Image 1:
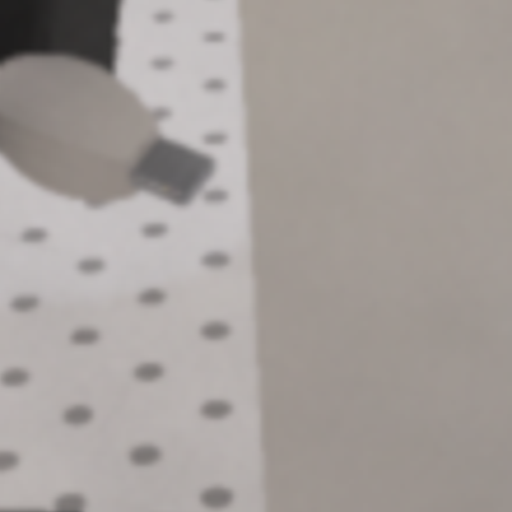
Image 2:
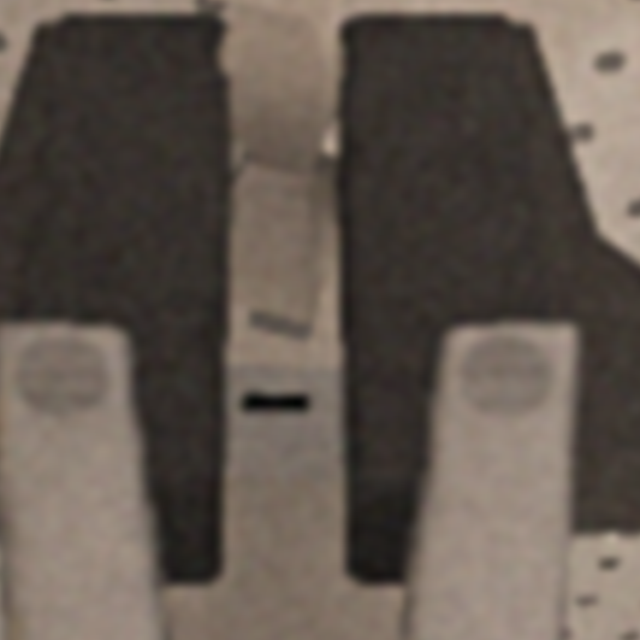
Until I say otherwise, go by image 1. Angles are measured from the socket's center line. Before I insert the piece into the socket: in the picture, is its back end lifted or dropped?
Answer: Lifted
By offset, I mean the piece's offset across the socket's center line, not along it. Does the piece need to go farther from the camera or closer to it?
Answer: Farther from the camera, by 0.9 mm.
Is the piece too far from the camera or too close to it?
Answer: Too close to the camera, by 0.9 mm.
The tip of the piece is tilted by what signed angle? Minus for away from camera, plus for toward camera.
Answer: -6°
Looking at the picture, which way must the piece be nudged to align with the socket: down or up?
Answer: Down
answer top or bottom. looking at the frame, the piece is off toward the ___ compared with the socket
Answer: top
